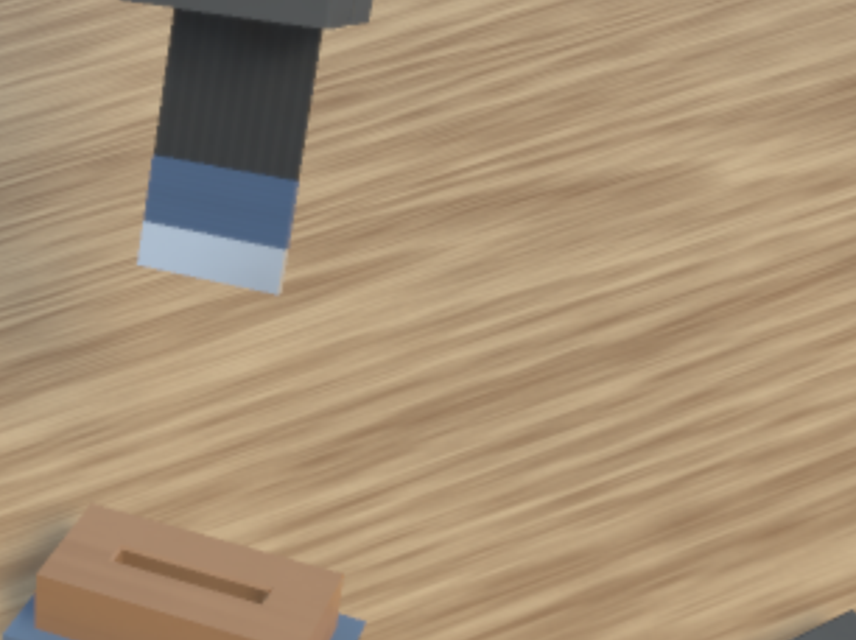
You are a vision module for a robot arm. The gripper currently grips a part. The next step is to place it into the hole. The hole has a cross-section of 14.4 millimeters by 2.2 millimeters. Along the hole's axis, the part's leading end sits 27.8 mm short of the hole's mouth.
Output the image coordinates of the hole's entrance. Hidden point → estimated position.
(190, 573)

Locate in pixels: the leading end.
(208, 278)

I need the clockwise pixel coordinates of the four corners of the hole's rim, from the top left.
(122, 546), (268, 589), (260, 602), (113, 559)

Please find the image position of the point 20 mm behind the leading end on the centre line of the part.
(242, 52)

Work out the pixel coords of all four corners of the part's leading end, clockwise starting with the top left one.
(137, 264), (141, 263), (281, 292), (277, 294)

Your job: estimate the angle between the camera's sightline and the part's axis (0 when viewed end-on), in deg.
78°

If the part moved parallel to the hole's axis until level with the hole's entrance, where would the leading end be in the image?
(186, 535)

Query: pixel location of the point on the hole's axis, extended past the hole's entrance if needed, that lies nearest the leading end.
(212, 311)

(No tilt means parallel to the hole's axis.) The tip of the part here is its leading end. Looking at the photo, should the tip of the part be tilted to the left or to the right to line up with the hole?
To the right.

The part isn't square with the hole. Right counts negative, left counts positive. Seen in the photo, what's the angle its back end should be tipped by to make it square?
4°

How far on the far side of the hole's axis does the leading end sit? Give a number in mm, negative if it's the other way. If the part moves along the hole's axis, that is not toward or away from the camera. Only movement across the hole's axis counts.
+6.1

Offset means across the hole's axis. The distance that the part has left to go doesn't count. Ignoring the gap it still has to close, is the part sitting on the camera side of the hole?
No

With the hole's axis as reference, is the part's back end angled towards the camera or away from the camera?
Away

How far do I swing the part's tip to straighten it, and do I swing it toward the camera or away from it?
15°, away from the camera
